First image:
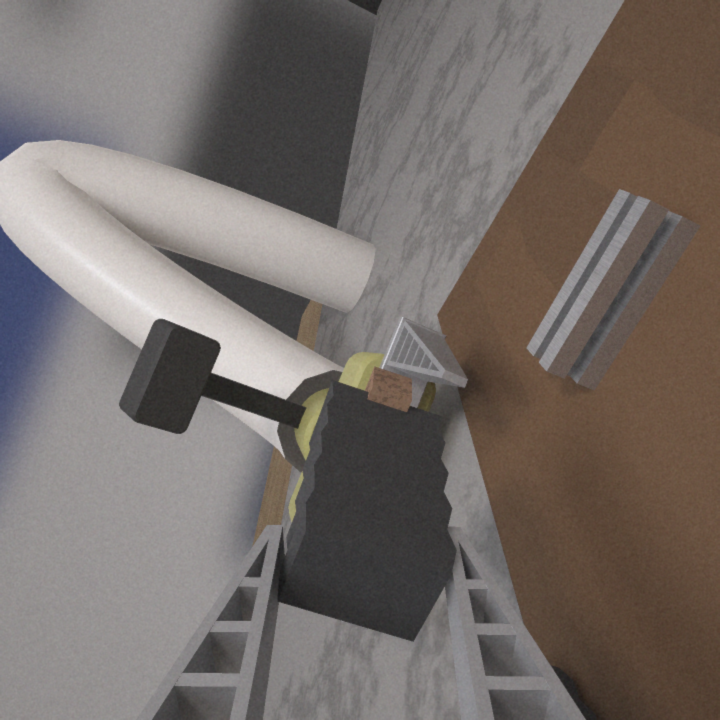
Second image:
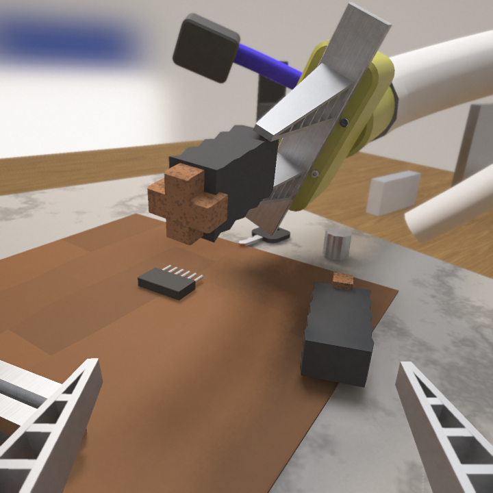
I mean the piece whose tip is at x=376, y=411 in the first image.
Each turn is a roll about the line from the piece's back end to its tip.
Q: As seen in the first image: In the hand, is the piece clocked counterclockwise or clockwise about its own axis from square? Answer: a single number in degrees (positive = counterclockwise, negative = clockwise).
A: -19
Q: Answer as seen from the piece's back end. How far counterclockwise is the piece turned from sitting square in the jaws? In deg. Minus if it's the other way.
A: -19
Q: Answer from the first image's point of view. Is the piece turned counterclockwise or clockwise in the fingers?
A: Clockwise
